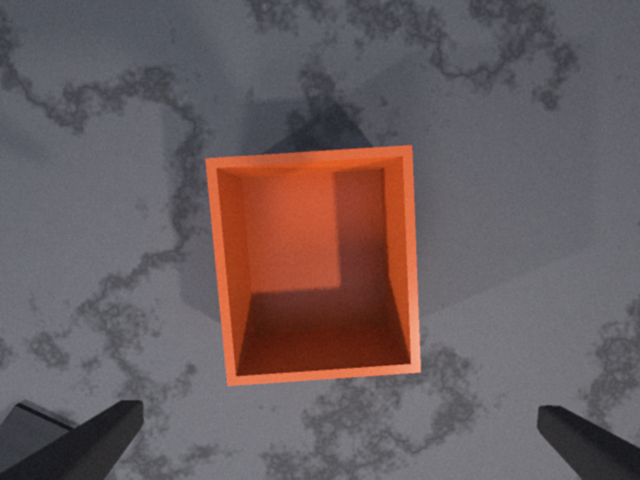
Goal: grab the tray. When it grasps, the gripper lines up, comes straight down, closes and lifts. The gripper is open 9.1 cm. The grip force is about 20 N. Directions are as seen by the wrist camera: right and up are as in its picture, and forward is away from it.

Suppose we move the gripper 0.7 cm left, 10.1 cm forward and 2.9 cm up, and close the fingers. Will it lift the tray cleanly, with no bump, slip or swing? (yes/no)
yes
